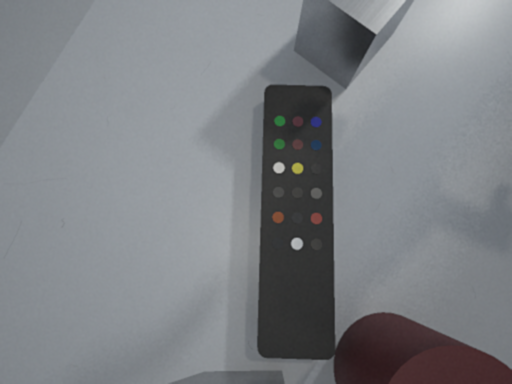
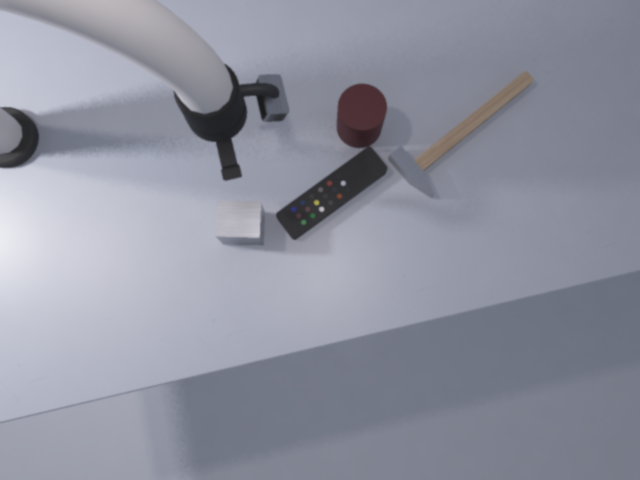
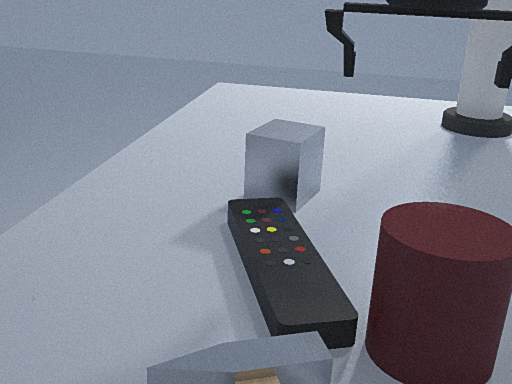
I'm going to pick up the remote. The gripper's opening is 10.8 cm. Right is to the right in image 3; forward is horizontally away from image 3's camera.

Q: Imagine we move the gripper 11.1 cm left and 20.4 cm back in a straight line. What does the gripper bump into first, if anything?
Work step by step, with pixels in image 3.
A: Path of the gripper's tip: (423, 80) to (300, 157)
Height above the table: 11.5 cm to 11.5 cm
Nothing is in the way.
Answer: Nothing
